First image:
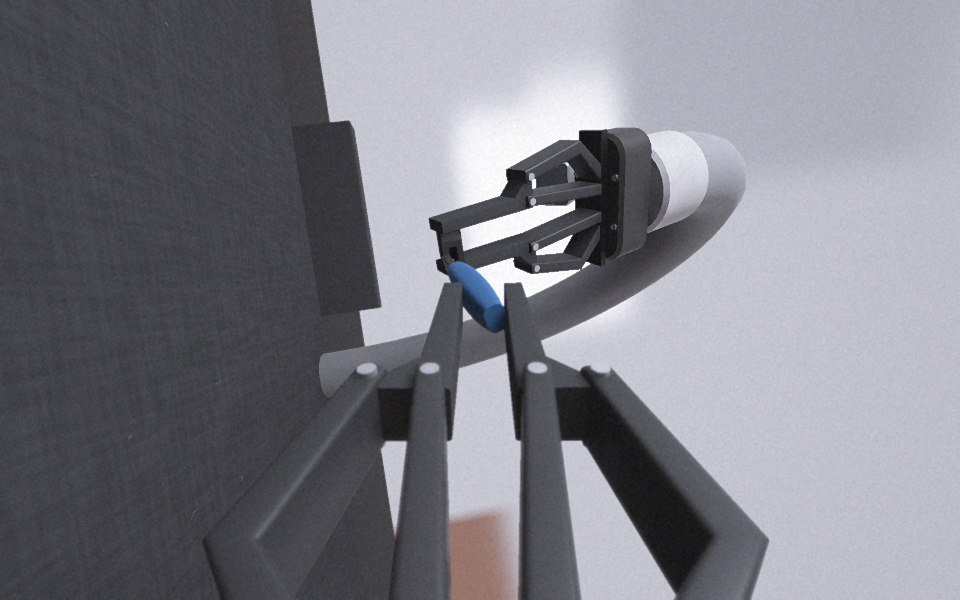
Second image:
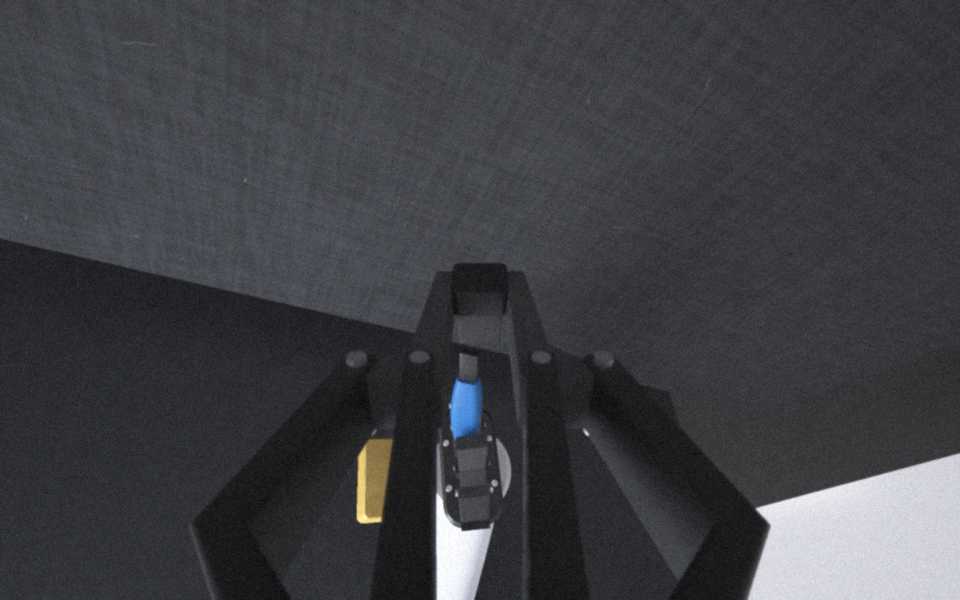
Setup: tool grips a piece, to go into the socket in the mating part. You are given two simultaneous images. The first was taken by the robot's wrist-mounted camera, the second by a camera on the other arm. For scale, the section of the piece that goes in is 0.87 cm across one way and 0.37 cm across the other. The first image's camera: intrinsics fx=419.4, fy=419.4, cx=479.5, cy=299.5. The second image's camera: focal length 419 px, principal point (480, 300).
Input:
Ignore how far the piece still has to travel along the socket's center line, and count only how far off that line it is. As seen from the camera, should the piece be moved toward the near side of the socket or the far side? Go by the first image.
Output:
far
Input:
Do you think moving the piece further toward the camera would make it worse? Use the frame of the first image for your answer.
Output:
Yes
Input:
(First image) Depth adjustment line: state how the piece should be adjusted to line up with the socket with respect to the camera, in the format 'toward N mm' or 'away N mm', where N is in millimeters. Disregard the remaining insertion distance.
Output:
away 5.1 mm
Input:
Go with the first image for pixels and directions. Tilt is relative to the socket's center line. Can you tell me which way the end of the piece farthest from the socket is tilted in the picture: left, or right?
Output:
Right
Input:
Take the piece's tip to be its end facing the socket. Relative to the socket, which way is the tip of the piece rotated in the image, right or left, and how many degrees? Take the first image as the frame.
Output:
Left, 9 degrees
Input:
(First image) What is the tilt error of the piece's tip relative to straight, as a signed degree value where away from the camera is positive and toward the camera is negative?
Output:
+2°
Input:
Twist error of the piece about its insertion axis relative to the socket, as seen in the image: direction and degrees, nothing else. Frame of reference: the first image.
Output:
counterclockwise 12°
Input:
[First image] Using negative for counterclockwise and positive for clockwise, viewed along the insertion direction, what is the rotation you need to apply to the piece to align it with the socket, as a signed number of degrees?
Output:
+12°
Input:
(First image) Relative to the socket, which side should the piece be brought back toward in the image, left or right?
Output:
Right
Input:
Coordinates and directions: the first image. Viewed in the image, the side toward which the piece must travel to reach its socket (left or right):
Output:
Right
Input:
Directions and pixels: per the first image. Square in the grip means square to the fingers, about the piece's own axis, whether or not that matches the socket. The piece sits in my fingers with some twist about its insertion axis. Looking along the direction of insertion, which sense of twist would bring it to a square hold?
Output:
Clockwise
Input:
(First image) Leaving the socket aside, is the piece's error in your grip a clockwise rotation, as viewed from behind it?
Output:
No
